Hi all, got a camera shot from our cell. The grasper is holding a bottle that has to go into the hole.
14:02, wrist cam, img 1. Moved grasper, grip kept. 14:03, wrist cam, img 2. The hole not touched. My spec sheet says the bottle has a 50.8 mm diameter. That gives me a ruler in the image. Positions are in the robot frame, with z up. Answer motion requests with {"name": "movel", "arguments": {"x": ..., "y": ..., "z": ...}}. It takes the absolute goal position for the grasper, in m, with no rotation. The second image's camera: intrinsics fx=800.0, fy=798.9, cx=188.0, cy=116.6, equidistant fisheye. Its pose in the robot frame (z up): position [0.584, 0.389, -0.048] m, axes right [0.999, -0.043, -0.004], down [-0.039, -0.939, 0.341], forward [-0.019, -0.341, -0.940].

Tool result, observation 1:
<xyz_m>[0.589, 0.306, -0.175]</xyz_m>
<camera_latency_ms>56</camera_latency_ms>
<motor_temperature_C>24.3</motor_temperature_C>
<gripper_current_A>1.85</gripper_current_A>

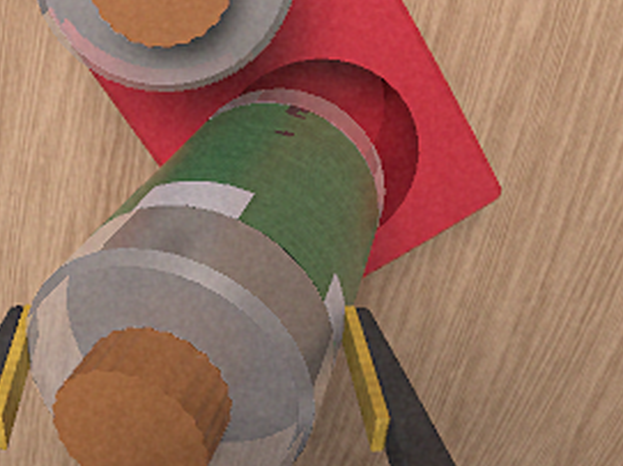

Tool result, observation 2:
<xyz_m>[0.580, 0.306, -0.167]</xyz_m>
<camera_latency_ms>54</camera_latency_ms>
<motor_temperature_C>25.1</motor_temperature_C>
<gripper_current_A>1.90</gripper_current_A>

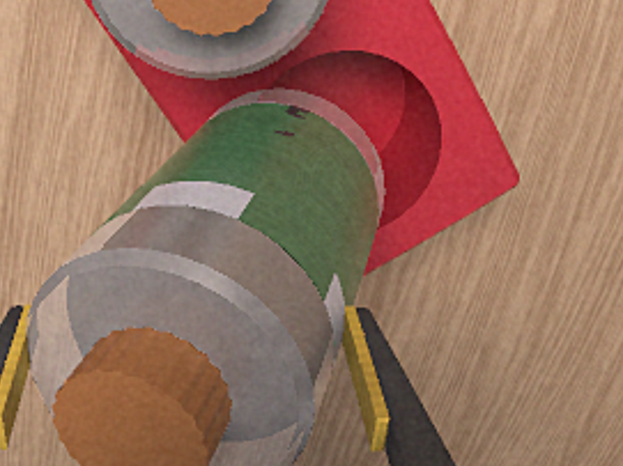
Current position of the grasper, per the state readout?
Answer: [0.580, 0.306, -0.167]

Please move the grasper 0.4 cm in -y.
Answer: {"name": "movel", "arguments": {"x": 0.580, "y": 0.302, "z": -0.167}}
